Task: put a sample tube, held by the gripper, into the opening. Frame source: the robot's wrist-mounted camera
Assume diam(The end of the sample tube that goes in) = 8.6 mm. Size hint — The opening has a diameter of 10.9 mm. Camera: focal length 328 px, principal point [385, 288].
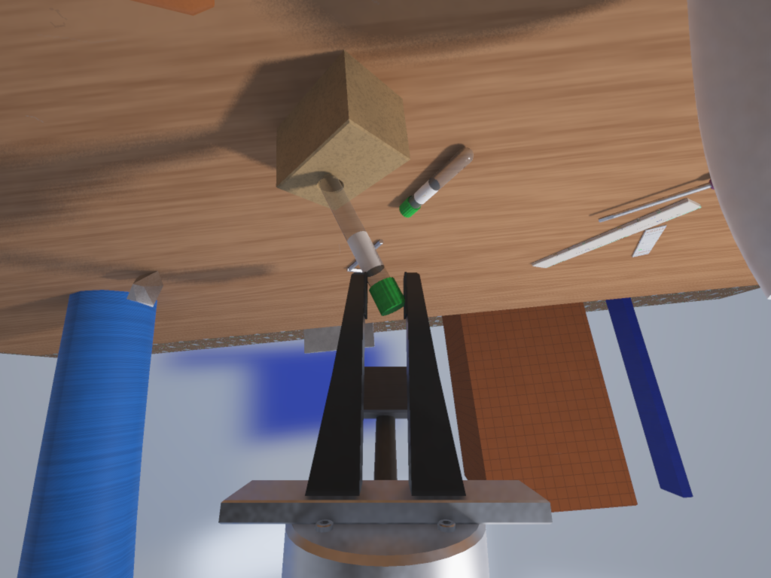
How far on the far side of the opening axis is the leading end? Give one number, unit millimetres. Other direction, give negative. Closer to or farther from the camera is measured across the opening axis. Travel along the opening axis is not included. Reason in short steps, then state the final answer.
Leading end at [325, 177], opening at [330, 185]
Gap along the axis ≈ 0.5 mm
Pushed straight in, it lands at [325, 176]
Its miss has a component of 9.6 px toward the camera
Scale that way ≈ 1.4 px/mm
Offset = 9.6 / 1.4 = 6.9 mm
Answer: -6.9

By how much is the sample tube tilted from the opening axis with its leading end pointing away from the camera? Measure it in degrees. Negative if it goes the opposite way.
4

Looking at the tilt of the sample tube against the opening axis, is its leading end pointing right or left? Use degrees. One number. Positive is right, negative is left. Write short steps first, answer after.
Leading end at [325, 177]
50 mm back along its center line: [377, 276]
If it were straight, that would be at [330, 289]
The difference has a component of 47.2 px right
At about 2.62 px/mm, that's 47.2 / 2.62 = 18.0 mm
Its tail end leans asin(18.0 / 50) = 21° that way, so its leading end points left
Answer: -21

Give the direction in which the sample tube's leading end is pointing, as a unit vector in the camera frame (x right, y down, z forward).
[-0.45, -0.86, 0.27]

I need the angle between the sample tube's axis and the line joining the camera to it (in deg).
53°
